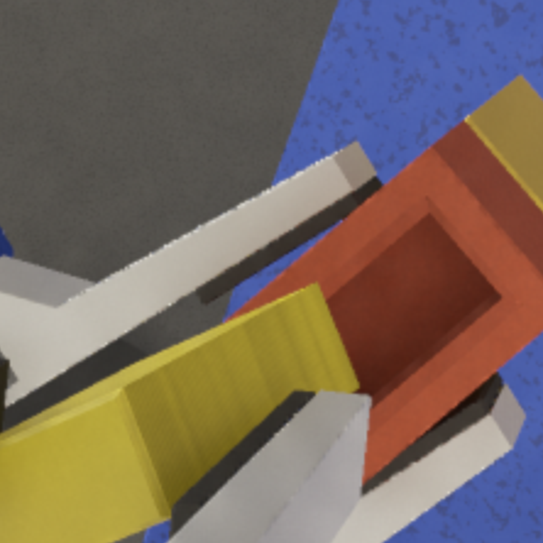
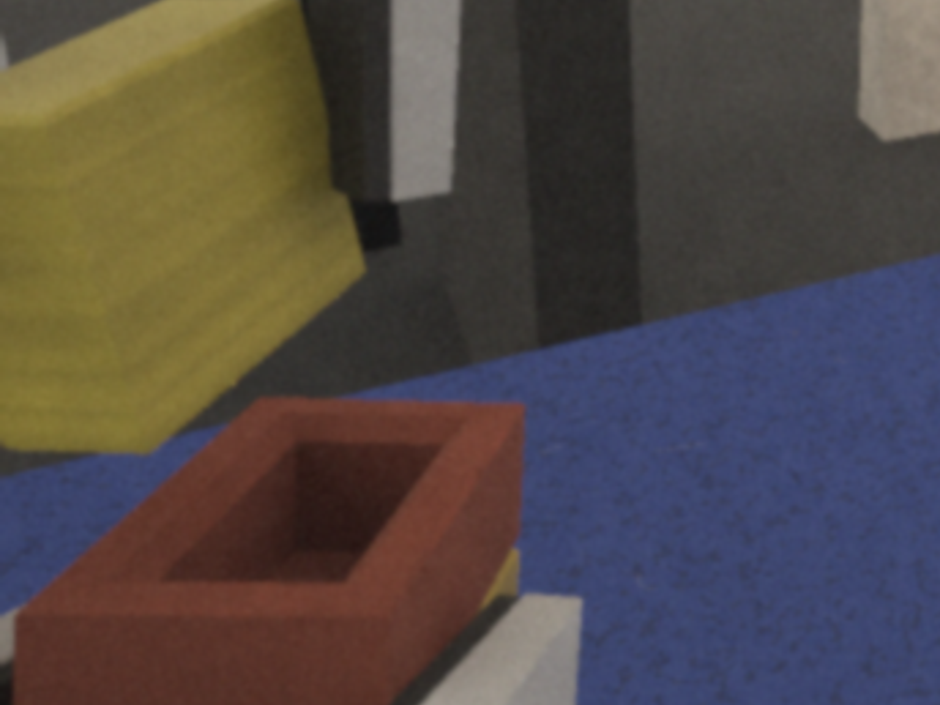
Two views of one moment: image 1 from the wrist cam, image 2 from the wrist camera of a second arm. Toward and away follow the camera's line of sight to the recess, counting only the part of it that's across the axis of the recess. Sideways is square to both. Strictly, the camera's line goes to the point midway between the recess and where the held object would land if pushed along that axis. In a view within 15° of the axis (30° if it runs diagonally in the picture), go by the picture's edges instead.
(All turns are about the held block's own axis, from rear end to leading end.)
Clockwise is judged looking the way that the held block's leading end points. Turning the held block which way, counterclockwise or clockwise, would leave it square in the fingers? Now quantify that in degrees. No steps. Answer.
32° clockwise
